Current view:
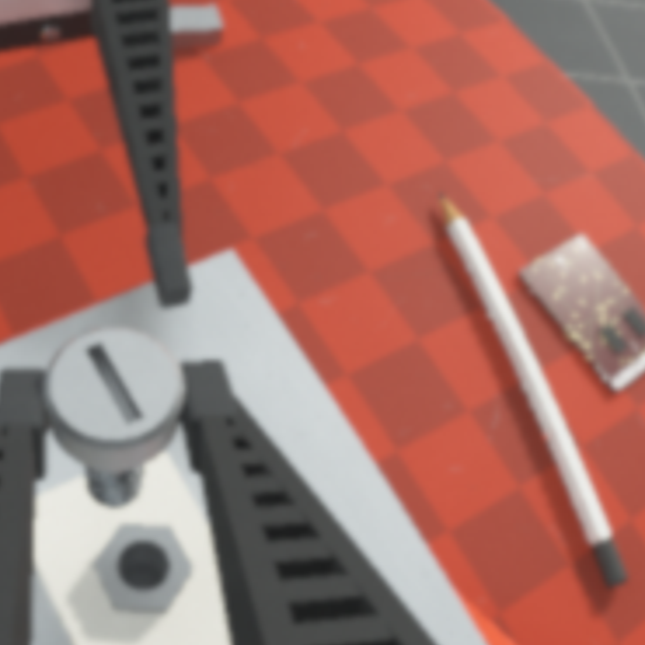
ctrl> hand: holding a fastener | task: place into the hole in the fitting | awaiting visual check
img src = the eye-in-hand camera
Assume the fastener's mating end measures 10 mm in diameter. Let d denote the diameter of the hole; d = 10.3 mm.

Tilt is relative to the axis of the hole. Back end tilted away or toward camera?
away

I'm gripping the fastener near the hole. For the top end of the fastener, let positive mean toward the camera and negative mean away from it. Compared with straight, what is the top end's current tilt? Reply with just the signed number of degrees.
-2

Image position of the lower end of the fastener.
(114, 482)

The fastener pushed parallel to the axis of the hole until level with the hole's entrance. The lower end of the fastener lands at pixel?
(114, 529)

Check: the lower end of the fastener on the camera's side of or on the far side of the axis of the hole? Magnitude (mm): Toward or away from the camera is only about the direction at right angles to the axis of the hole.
Far side, 6.9 mm

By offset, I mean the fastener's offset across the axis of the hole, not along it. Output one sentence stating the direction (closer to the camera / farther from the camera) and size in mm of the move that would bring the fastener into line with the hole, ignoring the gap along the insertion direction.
Move it 6.9 mm closer to the camera.

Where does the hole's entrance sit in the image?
(143, 565)

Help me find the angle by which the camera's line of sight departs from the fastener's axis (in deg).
23°

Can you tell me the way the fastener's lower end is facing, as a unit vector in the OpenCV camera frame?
[-0.01, 0.53, 0.85]

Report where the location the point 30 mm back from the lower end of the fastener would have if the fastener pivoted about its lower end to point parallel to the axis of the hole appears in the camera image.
(114, 404)

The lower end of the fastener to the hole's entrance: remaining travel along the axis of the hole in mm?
Hard to tell from this far: about 11 to 29 mm. A closer look would settle it.

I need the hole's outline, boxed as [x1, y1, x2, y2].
[116, 540, 170, 591]

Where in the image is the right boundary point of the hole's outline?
(170, 566)

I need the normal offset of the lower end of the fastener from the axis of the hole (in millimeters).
9.2 mm
